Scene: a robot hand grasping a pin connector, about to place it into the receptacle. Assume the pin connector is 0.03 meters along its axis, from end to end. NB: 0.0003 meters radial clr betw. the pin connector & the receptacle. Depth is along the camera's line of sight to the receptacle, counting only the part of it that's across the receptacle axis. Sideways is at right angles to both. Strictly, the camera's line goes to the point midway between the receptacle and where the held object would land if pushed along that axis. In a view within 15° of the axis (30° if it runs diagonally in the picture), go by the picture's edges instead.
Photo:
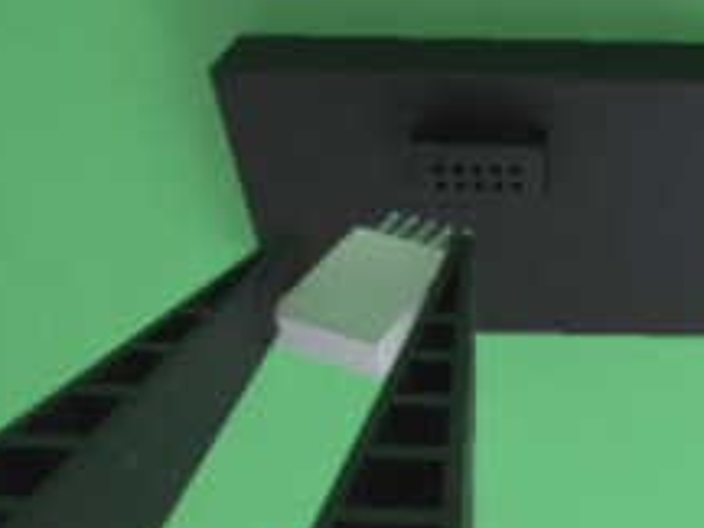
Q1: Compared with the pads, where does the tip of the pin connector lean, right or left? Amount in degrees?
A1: right, 19.5°
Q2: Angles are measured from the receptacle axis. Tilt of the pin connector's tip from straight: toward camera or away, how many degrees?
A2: Toward, 7.8°
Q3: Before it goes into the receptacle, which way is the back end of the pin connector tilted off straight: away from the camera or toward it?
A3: The back end is tilted 7.8° away from the camera.
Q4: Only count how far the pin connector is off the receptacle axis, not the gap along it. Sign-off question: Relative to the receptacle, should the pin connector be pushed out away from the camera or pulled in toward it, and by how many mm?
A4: In toward the camera, 4 mm
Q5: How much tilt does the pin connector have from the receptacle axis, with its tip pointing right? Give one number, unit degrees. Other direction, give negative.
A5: 18.1
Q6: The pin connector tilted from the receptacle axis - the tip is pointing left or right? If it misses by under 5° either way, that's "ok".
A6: right
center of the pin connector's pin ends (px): [432, 231]
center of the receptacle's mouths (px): [477, 178]
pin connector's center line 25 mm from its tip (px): [347, 326]
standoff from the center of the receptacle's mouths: 14 mm
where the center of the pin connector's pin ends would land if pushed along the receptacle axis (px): [447, 187]
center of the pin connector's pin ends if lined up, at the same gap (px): [464, 222]
